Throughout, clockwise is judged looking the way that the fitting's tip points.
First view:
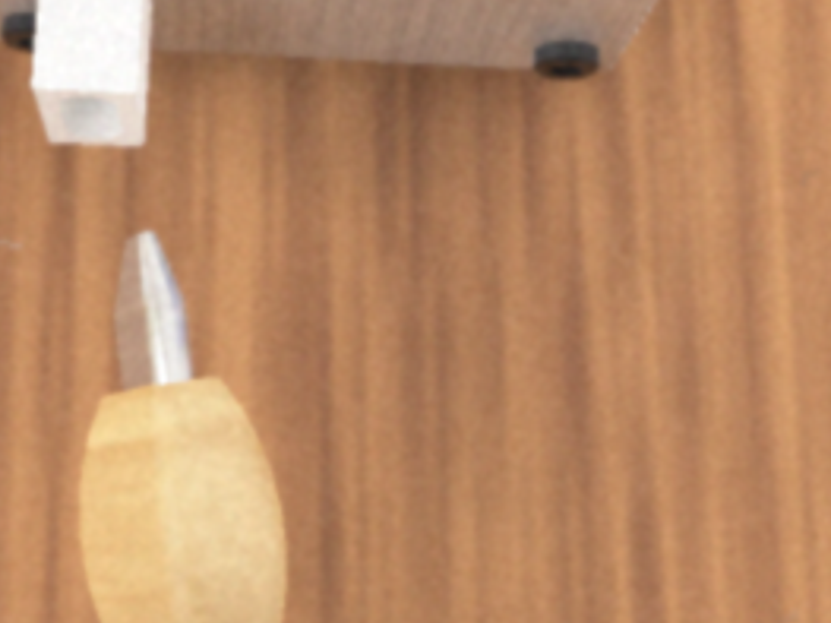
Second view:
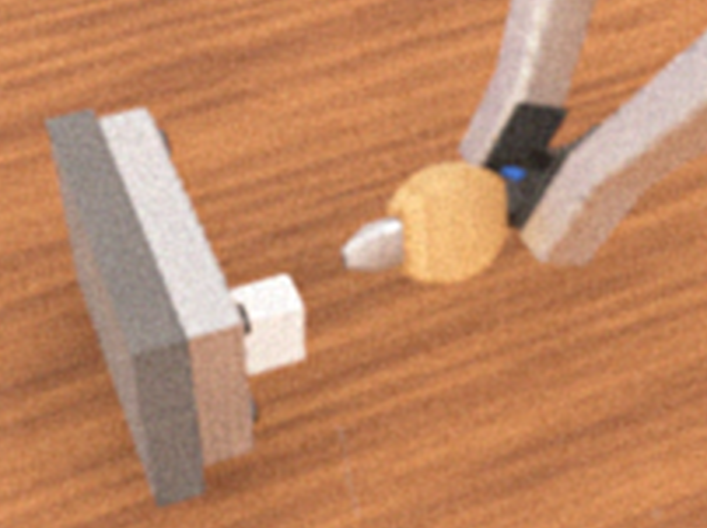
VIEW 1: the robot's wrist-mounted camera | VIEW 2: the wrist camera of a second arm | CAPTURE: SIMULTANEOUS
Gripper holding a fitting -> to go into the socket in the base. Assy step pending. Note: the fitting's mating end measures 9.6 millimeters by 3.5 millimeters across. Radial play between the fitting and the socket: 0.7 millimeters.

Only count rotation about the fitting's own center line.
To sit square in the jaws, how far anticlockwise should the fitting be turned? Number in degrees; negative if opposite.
22
